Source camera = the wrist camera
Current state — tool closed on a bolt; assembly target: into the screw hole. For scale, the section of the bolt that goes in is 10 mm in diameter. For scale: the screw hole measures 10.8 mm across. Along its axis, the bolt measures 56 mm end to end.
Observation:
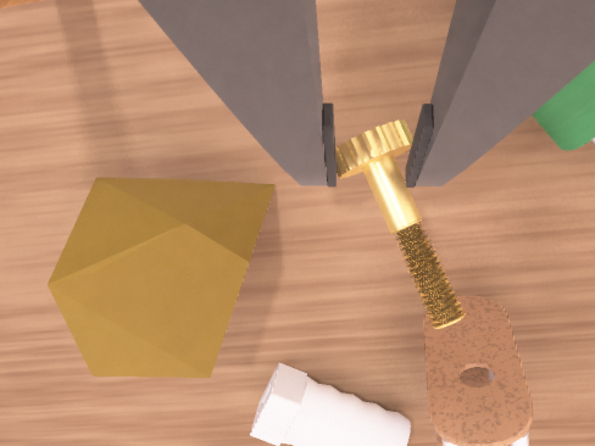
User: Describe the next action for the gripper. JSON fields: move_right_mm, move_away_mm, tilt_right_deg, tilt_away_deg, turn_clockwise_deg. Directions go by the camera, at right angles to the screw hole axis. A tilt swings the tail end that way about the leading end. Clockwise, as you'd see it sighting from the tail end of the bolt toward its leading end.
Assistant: {"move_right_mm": 5.9, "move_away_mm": 7.2, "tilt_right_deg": 17, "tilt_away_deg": -25, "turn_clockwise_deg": 0}
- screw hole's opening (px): (476, 374)
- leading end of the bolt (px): (449, 322)
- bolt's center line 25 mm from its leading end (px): (412, 239)
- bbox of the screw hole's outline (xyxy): [458, 362, 494, 387]
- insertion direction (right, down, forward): [0.17, 0.91, 0.37]
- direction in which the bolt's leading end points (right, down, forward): [0.40, 0.91, -0.10]
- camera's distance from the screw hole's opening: 19.4 cm
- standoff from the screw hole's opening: 25.4 mm
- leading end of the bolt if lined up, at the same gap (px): (468, 304)
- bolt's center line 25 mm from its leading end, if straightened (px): (439, 243)
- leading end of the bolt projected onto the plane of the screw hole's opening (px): (458, 393)
